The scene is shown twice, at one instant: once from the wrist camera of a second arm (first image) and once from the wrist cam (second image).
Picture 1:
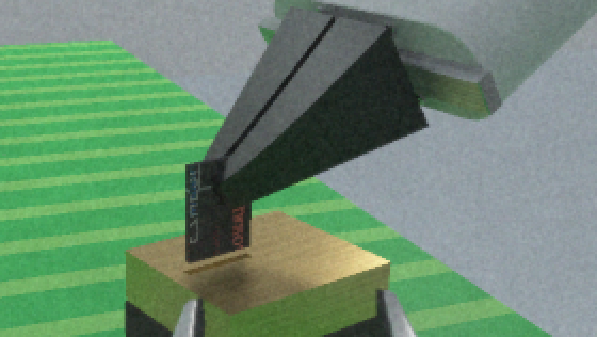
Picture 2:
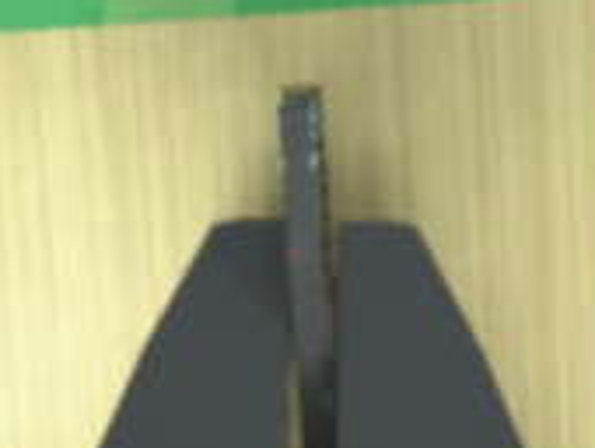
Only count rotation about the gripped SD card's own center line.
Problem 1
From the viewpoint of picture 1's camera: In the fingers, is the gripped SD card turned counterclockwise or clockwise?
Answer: Counterclockwise
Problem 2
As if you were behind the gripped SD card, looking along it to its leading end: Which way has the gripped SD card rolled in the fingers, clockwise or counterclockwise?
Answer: Counterclockwise
